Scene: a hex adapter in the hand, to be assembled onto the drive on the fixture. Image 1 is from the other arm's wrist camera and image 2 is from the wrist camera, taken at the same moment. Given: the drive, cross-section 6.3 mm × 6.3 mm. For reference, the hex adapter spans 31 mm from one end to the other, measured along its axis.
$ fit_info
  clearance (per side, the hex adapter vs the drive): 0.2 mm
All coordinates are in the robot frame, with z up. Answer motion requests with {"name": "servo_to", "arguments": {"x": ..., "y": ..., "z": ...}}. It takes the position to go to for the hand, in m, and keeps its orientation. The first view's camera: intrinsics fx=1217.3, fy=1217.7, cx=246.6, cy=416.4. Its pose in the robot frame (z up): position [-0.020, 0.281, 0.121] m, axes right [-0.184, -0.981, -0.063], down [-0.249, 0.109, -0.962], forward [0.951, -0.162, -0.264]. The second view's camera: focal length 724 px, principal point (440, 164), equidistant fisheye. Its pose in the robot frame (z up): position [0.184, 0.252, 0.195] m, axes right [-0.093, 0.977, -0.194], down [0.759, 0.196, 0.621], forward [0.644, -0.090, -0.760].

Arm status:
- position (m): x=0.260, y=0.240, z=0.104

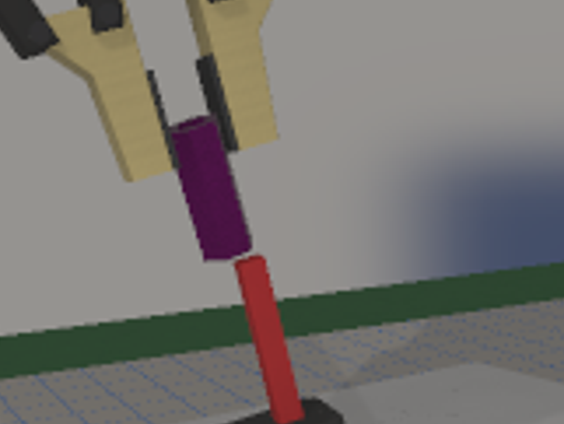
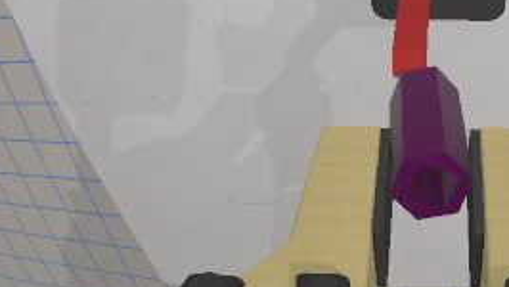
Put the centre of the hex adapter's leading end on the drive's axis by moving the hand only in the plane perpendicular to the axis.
{"name": "servo_to", "arguments": {"x": 0.254, "y": 0.237, "z": 0.105}}
